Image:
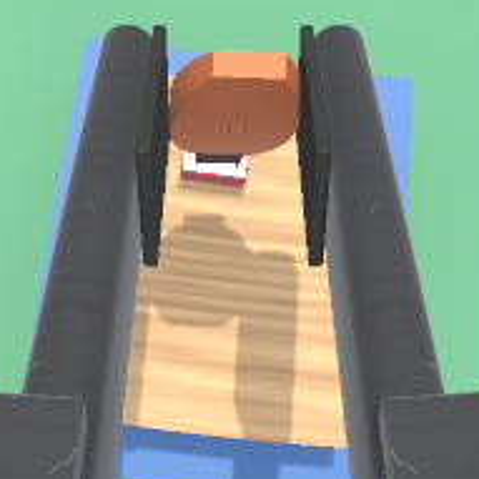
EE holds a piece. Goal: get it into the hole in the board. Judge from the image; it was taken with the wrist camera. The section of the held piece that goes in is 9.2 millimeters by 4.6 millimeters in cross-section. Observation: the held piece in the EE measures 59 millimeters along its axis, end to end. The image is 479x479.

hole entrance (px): (216, 152)
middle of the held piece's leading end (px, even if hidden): (217, 152)
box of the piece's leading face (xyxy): [196, 141, 238, 163]
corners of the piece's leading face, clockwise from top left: (196, 141), (238, 143), (238, 163), (196, 162)
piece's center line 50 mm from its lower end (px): (243, 82)
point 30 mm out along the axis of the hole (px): (225, 111)
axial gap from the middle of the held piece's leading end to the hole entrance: 21.4 mm
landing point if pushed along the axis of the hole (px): (211, 178)
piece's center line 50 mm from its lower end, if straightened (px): (237, 64)
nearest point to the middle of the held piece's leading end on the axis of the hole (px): (222, 124)
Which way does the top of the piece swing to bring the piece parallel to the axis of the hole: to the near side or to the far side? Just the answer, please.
far side
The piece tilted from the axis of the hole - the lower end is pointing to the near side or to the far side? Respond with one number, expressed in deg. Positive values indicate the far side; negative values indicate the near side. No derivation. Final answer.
3
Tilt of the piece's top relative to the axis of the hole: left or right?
right
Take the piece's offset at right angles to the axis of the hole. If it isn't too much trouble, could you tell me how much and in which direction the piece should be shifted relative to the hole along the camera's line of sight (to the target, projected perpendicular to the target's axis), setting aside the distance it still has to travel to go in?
6.2 mm away from the camera
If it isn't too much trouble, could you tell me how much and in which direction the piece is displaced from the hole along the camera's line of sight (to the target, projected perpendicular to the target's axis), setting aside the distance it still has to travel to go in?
6.2 mm toward the camera
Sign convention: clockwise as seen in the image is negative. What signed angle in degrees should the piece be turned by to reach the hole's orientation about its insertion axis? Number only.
-6
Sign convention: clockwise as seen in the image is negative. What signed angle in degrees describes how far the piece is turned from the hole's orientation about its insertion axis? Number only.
6
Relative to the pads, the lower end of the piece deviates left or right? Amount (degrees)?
left, 6°
